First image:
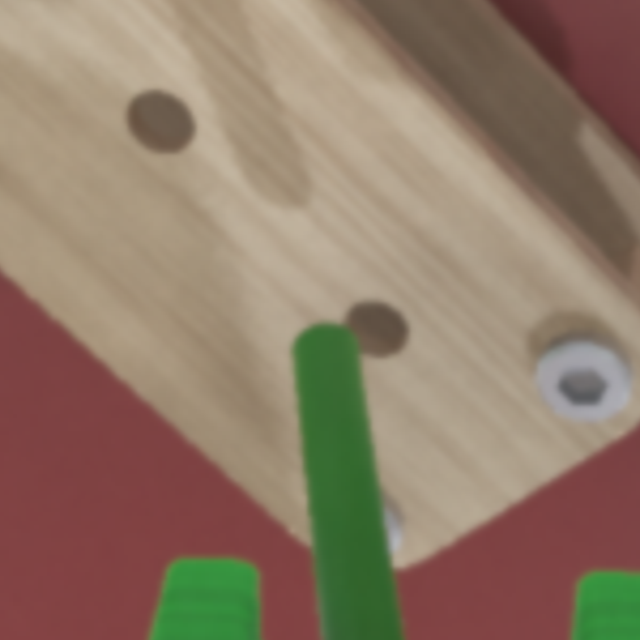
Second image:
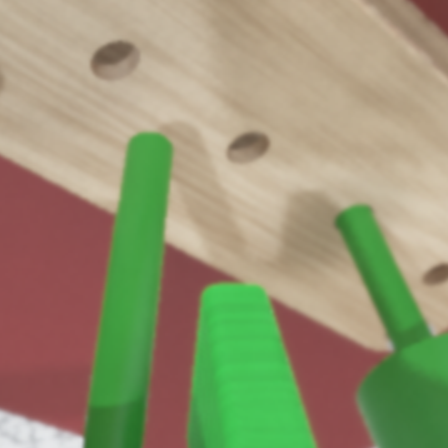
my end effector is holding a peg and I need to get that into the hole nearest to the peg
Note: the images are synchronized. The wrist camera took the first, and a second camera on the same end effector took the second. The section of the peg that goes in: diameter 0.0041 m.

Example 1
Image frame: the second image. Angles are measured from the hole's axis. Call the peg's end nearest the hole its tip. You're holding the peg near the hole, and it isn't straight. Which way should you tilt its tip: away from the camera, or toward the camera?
toward
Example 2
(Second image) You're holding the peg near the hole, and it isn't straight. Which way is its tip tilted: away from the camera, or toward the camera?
away
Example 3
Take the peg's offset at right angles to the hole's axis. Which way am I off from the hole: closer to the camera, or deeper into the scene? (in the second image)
Deeper into the scene.
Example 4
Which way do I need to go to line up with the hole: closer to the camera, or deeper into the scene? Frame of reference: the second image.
Closer to the camera.
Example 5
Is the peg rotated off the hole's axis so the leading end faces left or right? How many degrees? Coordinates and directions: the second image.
right, 17 deg
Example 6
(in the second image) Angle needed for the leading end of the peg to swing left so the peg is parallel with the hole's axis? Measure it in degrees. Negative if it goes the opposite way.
+17
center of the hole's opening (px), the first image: (375, 329)
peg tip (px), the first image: (325, 349)
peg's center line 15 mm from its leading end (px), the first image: (347, 523)
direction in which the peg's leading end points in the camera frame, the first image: [-0.14, -0.57, 0.81]
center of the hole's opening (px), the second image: (115, 61)
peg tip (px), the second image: (150, 149)
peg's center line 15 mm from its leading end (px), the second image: (133, 278)
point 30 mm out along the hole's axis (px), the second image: (206, 336)
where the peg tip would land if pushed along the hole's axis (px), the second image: (129, 89)
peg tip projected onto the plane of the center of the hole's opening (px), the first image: (354, 280)
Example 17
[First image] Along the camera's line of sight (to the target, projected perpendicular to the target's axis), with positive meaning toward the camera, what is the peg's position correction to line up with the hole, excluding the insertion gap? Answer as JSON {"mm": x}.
{"mm": -3.0}
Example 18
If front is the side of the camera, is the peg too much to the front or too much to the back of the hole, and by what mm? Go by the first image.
Too much to the front, 3.0 mm.
